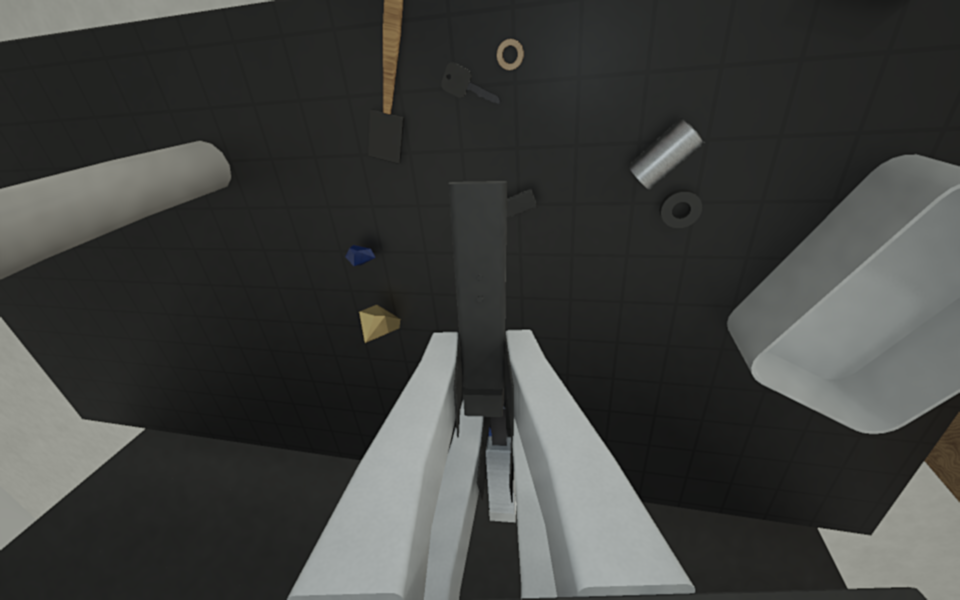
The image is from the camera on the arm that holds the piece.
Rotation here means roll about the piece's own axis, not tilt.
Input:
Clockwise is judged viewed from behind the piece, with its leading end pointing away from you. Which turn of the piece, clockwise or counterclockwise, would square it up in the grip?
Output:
counterclockwise
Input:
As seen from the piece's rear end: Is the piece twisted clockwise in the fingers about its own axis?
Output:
yes
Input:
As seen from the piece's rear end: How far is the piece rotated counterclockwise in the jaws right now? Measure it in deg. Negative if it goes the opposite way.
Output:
-5
